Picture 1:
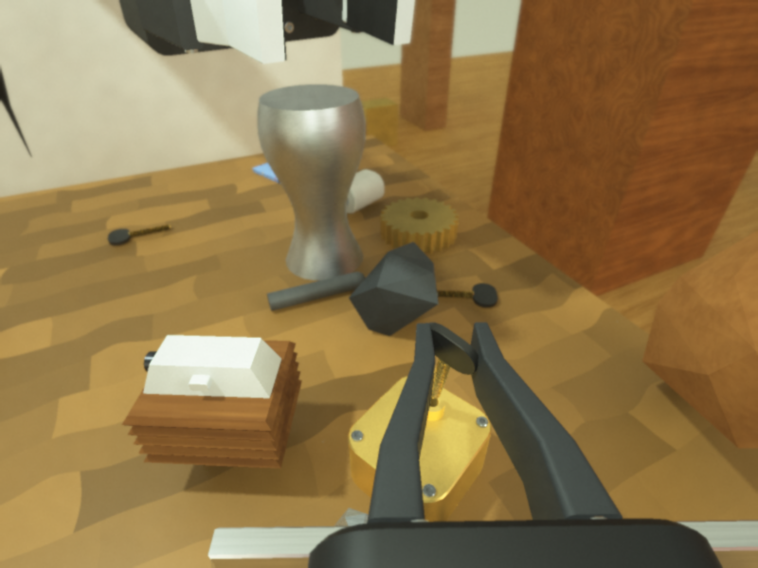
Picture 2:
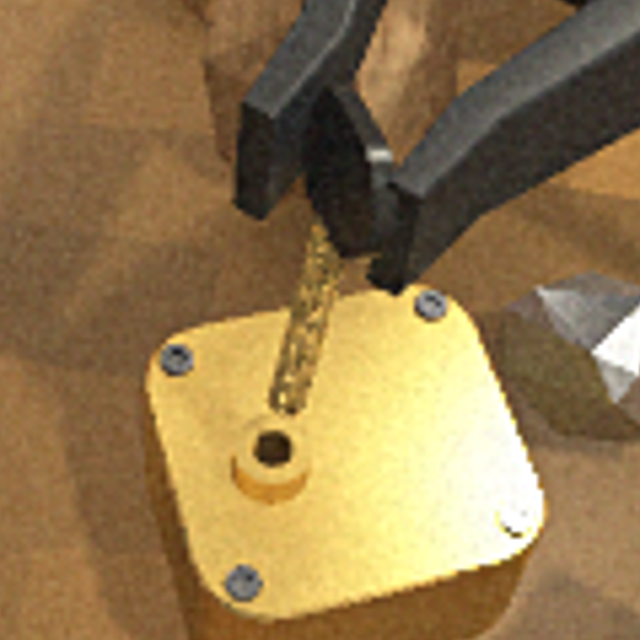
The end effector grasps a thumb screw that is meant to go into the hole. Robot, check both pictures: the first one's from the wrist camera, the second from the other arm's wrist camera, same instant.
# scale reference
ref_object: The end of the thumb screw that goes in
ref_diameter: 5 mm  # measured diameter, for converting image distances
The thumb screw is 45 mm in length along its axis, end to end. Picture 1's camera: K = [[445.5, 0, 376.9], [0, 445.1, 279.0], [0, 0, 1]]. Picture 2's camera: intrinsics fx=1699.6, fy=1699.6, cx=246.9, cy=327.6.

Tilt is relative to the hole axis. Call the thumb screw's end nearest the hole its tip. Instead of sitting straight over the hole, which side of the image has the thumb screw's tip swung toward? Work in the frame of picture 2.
Left
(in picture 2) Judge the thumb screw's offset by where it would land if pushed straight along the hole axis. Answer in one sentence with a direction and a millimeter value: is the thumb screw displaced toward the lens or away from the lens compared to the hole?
It is displaced 2 mm away from the lens.
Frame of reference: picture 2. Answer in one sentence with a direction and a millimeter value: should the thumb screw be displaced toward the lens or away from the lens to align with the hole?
It should be displaced 2 mm toward the lens.
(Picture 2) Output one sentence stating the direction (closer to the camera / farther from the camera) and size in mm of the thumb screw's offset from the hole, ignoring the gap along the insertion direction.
The thumb screw is 2 mm farther from the camera.
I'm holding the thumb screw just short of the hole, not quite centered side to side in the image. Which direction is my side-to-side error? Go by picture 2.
Rightward.
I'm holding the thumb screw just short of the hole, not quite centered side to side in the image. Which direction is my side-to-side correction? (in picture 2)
Leftward.
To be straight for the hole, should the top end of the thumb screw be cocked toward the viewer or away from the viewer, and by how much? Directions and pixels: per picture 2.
Toward the viewer, 16°
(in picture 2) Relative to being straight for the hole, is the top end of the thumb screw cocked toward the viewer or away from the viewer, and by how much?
Away from the viewer, 16°
